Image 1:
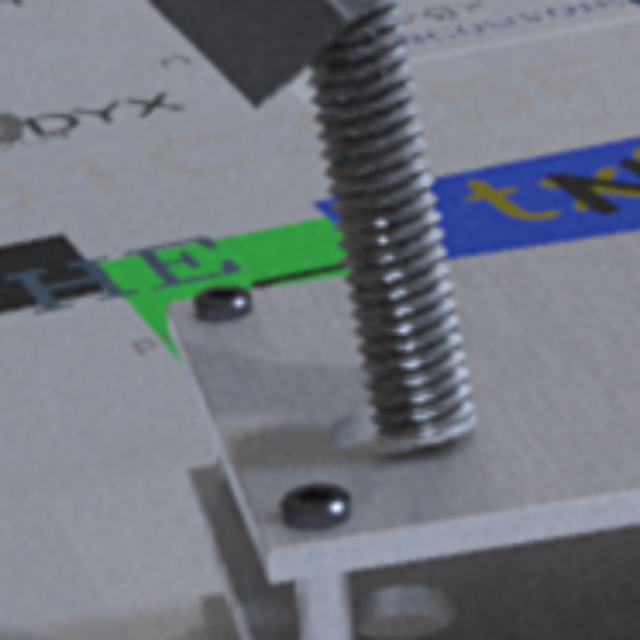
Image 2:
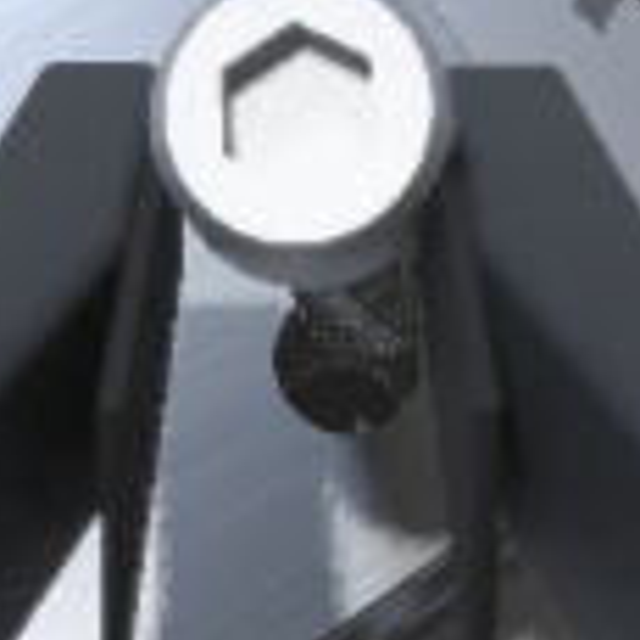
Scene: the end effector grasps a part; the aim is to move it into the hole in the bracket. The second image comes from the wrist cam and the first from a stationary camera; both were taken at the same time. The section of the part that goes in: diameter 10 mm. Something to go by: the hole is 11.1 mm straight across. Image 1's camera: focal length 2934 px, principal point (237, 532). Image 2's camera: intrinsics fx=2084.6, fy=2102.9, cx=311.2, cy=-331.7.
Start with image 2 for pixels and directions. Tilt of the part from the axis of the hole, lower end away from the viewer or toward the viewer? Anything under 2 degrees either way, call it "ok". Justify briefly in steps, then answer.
Lower end at (365, 293)
50 mm back along its center line: (311, 143)
If it were straight, that would be at (390, 14)
The difference has a component of 130.7 px toward the viewer
At about 17.16 px/mm, that's 130.7 / 17.16 = 7.6 mm
Its tail end leans asin(7.6 / 50) = 9° that way, so its lower end points away from the viewer
Answer: away
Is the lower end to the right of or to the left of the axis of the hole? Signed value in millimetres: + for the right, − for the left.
1.0
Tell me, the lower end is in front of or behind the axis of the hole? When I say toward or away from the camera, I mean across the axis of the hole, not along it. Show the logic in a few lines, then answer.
Image 2: lower end at (365, 293), hole at (347, 357)
Image 1: lower end at (424, 430), hole at (386, 429)
Let g be the gap along the axis, d the offset away from image 2's camera, and s the offset to the right in image 2
s ≈ 1.0 mm
In image 2 it looks 4.7 mm out along the axis: 0.27 g + 0.96 d - 0.01 s = 4.7
In image 1 it looks -0.4 mm out along the axis: 0.92 g - 0.19 d - 0.35 s = -0.4
Solving: g = 0.9 mm, d = 4.7 mm
Answer: behind
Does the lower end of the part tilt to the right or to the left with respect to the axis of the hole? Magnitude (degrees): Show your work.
Lower end at (365, 293)
50 mm back along its center line: (311, 143)
If it were straight, that would be at (390, 14)
The difference has a component of 67.4 px to the left
At about 18.15 px/mm, that's 67.4 / 18.15 = 3.7 mm
Its tail end leans asin(3.7 / 50) = 4° that way, so its lower end points to the right
Answer: right, 4 degrees
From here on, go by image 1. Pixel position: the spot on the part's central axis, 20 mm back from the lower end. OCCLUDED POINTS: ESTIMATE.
(386, 223)
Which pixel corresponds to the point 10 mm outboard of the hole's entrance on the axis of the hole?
(377, 331)
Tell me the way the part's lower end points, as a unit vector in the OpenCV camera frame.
[0.19, 0.94, 0.29]
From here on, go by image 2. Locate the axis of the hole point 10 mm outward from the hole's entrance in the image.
(350, 317)
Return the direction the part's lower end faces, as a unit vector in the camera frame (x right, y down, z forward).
[0.08, 0.43, 0.90]
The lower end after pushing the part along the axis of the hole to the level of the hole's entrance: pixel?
(364, 297)
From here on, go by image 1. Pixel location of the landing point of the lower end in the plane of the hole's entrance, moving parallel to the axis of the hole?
(425, 439)
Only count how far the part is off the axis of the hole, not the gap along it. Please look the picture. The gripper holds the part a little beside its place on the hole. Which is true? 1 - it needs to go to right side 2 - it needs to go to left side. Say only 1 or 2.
2
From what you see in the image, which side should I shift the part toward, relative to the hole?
The left
